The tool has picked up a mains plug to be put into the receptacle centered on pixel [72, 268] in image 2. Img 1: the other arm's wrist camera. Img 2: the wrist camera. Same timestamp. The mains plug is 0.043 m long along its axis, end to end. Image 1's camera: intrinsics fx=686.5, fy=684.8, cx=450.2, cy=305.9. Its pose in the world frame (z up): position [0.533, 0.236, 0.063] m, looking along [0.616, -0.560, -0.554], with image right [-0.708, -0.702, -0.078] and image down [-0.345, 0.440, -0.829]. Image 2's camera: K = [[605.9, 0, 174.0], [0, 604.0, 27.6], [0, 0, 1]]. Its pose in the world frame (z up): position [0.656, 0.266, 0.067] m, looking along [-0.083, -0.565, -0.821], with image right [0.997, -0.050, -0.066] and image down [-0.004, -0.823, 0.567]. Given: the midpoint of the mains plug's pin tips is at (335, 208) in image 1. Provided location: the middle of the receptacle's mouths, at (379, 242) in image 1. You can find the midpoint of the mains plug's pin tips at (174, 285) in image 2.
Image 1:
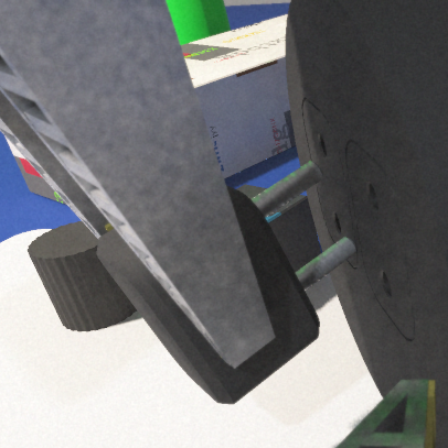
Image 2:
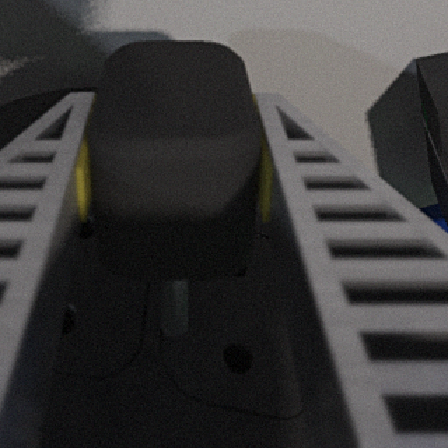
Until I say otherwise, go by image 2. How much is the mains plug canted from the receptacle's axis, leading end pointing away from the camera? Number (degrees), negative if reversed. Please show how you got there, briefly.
If it were straight, the mains plug would be seen about 35° from end-on
It's seen about 44° from end-on
Its rear end leans 44 - 35 = 9° away from the camera, so its leading end points towards the camera
Answer: -9
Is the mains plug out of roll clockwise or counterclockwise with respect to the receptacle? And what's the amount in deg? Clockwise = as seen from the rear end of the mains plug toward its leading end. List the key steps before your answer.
Across its leading end, its midline runs from (163, 285) to (185, 285)
Matched to the receptacle, that would run from (163, 285) to (185, 286)
So it's rolled about 2° counterclockwise
Answer: counterclockwise, 2°
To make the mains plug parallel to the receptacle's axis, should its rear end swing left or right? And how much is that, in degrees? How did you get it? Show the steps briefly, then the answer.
Leading end at (174, 285)
30 mm back along its center line: (174, 150)
If it were straight, that would be at (229, 184)
The difference has a component of 63.2 px left
At about 6.17 px/mm, that's 63.2 / 6.17 = 10.2 mm
Its rear end leans asin(10.2 / 30) = 20° that way, so its leading end points right
Answer: right, 20°
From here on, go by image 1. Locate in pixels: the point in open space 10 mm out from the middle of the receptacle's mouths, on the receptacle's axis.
(329, 256)
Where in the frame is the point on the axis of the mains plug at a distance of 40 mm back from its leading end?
(172, 321)
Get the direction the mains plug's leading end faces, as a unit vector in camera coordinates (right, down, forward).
[0.69, -0.59, 0.41]
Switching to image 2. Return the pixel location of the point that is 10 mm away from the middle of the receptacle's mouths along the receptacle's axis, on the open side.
(84, 237)
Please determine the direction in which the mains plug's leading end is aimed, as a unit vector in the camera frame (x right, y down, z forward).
[0.00, 0.92, 0.38]
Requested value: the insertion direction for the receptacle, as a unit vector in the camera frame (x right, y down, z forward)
[-0.29, 0.78, 0.56]
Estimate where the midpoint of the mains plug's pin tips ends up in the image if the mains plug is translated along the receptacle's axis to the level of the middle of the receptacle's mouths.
(170, 293)
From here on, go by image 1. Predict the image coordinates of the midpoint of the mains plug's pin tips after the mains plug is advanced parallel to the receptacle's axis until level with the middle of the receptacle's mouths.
(348, 204)
